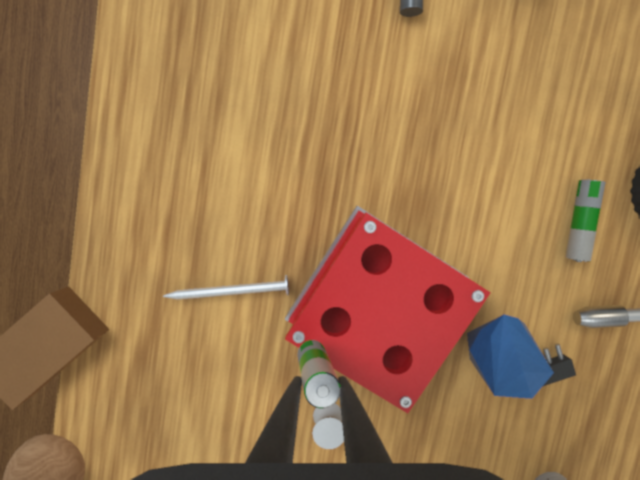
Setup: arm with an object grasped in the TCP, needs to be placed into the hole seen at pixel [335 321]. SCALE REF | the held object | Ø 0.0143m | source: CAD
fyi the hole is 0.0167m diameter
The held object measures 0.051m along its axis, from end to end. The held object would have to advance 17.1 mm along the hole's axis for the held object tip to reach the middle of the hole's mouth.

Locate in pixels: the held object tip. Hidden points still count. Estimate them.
[311, 353]
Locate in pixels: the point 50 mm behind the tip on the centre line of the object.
[322, 390]
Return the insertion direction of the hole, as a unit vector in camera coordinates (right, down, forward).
[-0.02, -0.11, 0.99]
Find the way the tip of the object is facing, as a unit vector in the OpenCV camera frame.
[-0.11, -0.02, 0.99]
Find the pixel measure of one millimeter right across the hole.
1.8
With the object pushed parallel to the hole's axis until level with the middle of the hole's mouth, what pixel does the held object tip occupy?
[311, 342]
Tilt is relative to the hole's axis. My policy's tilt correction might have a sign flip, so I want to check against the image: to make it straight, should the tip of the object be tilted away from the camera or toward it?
The tip should be tilted toward the camera.
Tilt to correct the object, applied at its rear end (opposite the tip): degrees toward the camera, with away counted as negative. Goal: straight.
-5°
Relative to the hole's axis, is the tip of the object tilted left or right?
Left
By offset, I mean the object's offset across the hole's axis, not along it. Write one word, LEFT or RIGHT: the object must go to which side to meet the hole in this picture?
RIGHT
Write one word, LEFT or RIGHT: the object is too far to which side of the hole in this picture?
LEFT
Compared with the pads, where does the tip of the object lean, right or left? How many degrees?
Left, 6 deg
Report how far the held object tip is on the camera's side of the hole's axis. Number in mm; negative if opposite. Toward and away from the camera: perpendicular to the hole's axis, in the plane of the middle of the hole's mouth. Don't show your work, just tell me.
-10
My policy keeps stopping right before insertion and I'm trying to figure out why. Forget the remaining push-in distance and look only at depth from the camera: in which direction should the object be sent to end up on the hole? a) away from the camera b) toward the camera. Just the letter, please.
b
